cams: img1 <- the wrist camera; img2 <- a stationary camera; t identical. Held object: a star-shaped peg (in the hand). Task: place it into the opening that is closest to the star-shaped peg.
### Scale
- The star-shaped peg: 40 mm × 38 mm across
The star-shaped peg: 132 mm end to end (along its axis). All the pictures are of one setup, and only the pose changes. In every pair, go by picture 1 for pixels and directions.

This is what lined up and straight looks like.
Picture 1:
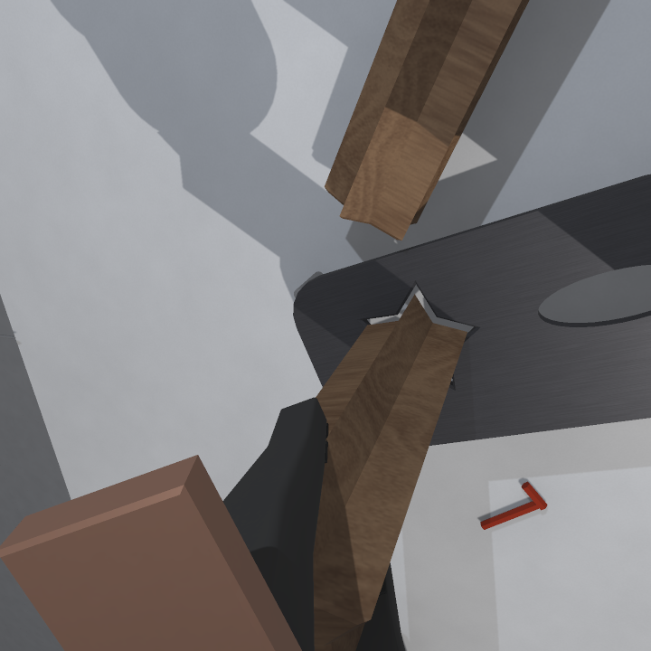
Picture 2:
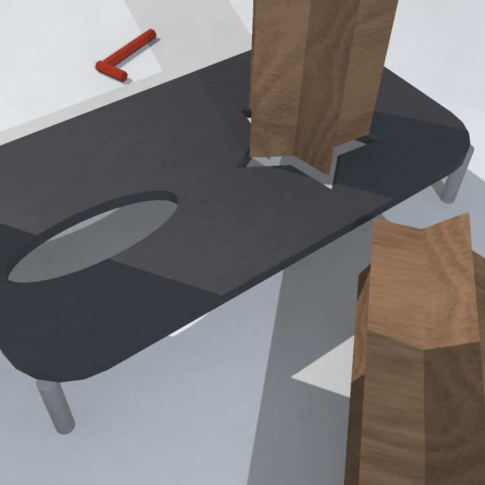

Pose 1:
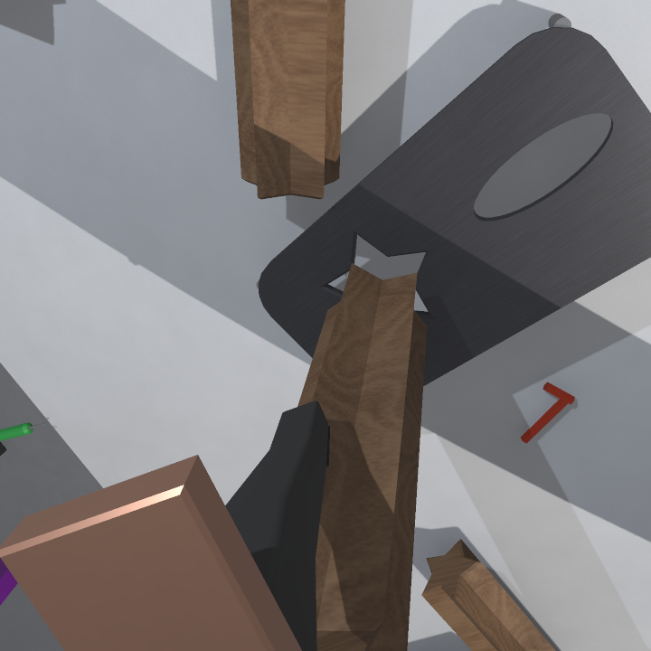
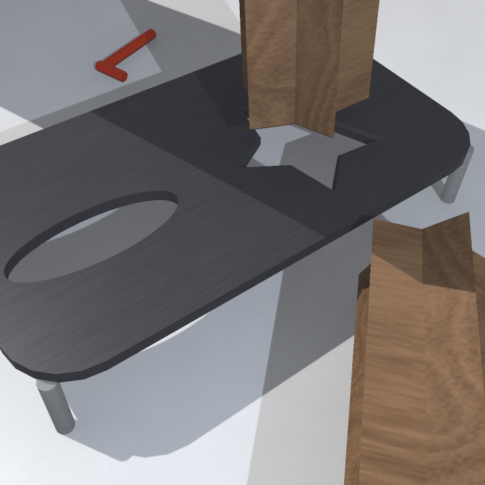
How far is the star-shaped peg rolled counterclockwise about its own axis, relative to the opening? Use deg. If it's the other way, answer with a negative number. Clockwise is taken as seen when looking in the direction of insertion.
4.6
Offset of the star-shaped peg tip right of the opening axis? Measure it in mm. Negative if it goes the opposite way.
2.0
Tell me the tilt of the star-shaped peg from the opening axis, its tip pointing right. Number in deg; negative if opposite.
-5.4
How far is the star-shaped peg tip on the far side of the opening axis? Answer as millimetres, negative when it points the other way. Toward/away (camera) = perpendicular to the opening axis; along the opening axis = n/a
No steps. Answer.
1.4
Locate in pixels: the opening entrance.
(380, 286)
